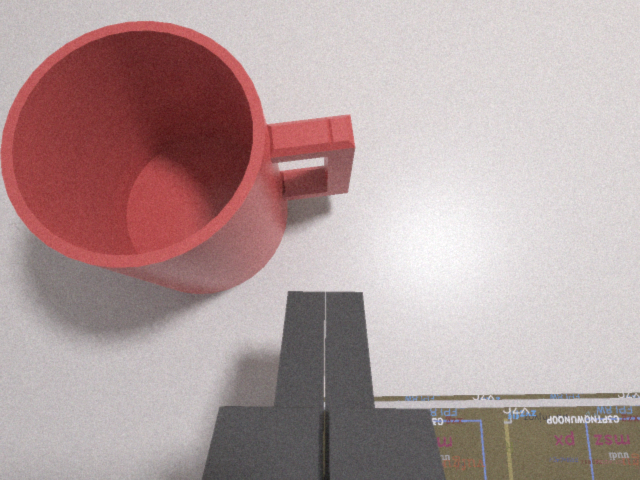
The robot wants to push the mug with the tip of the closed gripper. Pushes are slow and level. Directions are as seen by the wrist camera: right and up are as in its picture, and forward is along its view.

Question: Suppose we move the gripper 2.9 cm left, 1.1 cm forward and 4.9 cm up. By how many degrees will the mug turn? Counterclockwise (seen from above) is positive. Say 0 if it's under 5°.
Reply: 18

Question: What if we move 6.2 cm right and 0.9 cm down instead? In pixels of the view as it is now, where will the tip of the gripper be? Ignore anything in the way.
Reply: (524, 333)

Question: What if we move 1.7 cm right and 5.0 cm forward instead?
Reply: (363, 288)

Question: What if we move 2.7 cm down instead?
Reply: (325, 391)

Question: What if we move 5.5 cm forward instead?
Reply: (323, 287)
